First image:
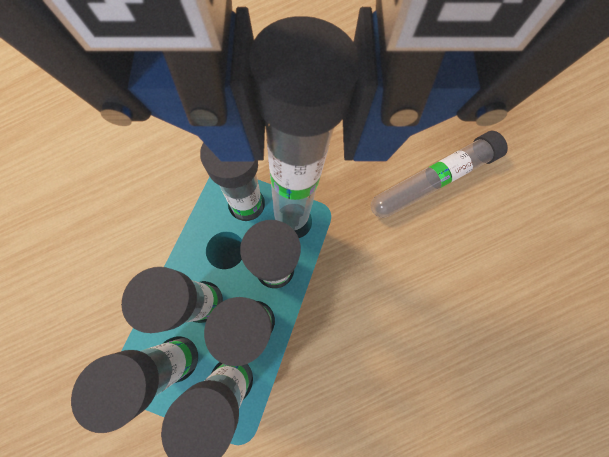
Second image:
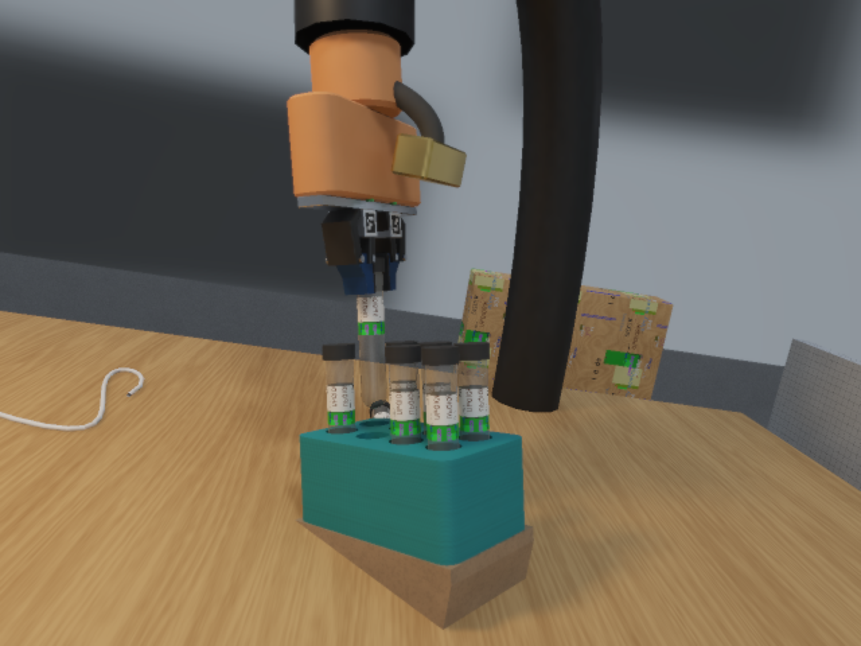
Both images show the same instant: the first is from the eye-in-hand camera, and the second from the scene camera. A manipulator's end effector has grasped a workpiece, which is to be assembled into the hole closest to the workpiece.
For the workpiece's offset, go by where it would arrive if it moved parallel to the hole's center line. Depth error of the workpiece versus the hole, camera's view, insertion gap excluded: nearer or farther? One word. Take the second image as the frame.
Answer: nearer
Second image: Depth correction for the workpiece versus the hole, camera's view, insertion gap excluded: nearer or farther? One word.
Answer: farther
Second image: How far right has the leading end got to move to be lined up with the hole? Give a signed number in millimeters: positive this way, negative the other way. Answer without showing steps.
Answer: -0.6
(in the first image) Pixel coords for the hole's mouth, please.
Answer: (293, 221)
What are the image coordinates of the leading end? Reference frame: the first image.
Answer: (291, 217)
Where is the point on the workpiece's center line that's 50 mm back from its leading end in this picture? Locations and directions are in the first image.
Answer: (295, 174)
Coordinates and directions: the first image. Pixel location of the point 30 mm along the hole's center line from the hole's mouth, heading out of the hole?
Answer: (296, 201)
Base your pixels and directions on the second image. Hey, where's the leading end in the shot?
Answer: (374, 407)
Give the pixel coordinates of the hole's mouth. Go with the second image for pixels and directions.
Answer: (374, 423)
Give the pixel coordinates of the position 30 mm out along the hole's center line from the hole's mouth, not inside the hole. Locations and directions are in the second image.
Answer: (372, 377)
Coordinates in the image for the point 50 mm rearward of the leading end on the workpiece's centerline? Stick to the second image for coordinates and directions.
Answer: (371, 331)
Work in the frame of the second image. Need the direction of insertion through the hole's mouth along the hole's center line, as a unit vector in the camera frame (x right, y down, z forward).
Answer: [0.04, 1.00, 0.03]
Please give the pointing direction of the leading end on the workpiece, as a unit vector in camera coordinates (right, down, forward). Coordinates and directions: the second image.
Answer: [0.04, 1.00, 0.03]
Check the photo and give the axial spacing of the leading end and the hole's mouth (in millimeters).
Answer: 10.5 mm
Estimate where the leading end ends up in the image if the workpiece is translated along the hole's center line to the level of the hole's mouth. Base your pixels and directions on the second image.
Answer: (375, 423)
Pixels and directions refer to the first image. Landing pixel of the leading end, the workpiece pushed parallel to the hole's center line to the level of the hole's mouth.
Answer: (290, 223)
